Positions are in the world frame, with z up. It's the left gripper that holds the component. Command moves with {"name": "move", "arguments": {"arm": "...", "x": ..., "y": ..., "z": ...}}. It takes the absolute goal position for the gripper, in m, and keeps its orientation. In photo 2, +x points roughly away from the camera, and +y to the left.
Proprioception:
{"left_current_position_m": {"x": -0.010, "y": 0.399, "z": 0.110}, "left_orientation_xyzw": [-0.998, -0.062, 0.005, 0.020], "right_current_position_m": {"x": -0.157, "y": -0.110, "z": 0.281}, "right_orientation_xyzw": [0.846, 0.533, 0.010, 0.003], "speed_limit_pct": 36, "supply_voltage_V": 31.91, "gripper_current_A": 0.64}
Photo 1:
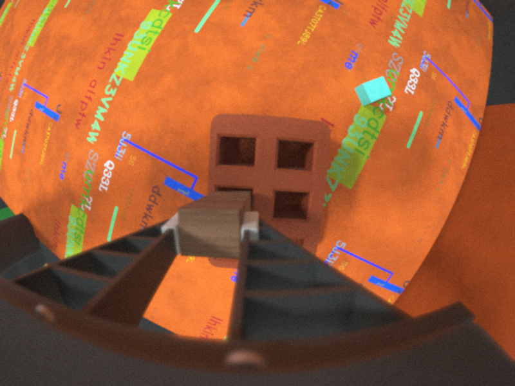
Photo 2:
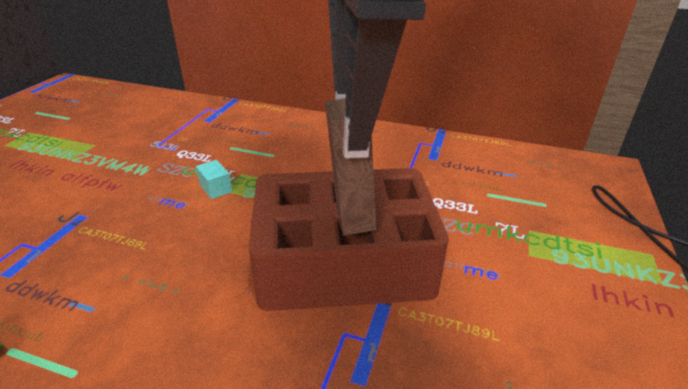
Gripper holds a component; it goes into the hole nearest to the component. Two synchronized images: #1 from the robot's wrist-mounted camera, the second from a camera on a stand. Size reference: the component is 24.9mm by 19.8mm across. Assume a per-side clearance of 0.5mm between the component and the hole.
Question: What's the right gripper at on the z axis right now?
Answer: 0.281 m

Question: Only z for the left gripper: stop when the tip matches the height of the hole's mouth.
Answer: {"name": "move", "arguments": {"arm": "left", "x": -0.010, "y": 0.399, "z": 0.104}}
